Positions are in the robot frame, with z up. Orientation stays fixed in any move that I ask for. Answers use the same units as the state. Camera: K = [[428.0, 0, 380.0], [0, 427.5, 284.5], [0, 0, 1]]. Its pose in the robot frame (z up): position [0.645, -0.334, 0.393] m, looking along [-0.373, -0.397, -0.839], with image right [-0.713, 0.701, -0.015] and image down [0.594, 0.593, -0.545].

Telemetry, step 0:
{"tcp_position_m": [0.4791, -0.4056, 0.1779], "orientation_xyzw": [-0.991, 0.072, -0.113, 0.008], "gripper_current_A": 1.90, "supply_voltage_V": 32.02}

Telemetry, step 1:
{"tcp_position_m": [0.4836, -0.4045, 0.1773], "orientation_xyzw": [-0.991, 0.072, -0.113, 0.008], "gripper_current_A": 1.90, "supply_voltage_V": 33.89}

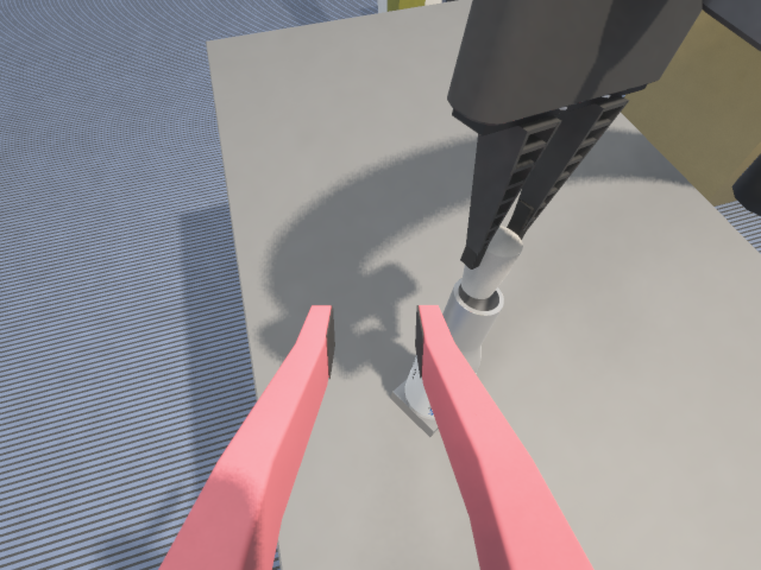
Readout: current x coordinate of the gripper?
0.4836
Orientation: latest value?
[-0.991, 0.072, -0.113, 0.008]
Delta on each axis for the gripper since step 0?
[0.0045, 0.0011, -0.0006]
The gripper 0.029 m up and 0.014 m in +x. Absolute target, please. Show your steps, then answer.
Now at [0.4836, -0.4045, 0.1773]
Move by [0.0140, 0.0000, 0.0290]
x: 0.4836 + 0.0140 = 0.4976
y: -0.4045 + 0.0000 = -0.4045
z: 0.1773 + 0.0290 = 0.2063
=> [0.4976, -0.4045, 0.2063]
